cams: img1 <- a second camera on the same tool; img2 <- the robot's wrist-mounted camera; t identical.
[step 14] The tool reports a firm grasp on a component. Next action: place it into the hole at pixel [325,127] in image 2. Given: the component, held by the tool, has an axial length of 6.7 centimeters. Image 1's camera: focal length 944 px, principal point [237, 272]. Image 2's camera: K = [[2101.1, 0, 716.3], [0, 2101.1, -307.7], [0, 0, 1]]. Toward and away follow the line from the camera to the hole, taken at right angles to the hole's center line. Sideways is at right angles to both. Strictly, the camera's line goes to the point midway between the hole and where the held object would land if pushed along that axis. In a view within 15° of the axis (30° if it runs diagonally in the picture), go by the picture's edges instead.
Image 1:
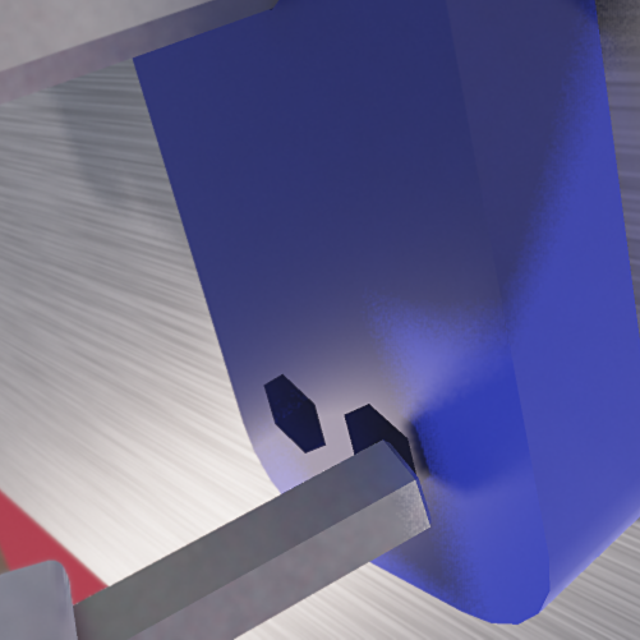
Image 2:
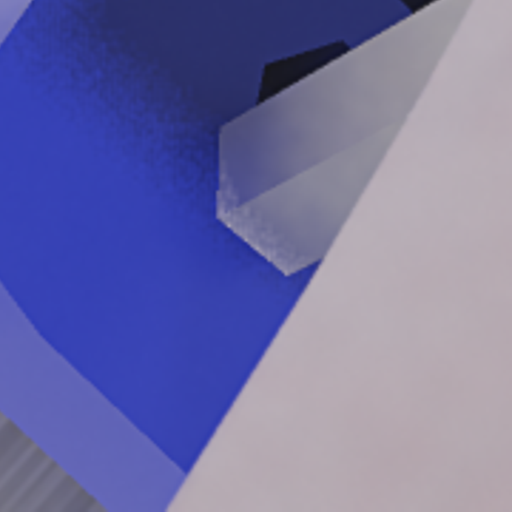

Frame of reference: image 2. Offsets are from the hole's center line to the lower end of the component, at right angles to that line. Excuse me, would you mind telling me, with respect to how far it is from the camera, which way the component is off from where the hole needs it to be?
Too near the camera
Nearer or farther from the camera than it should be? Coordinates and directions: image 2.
nearer
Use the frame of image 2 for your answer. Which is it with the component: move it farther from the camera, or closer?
Move it farther from the camera, 4.6 mm.
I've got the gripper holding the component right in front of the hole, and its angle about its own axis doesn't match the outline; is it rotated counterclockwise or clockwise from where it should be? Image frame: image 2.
It's rotated 5° counterclockwise from where it should be.
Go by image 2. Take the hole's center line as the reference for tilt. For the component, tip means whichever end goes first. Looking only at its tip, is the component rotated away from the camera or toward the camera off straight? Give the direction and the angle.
Toward the camera, 10°
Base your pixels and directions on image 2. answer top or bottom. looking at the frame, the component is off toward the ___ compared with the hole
bottom
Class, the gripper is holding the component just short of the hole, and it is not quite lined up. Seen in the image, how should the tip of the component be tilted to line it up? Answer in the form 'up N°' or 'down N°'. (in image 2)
up 10°
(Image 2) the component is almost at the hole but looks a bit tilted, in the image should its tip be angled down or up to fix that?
its tip should be angled up.
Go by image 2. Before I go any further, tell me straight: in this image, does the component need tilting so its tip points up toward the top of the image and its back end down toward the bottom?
Yes
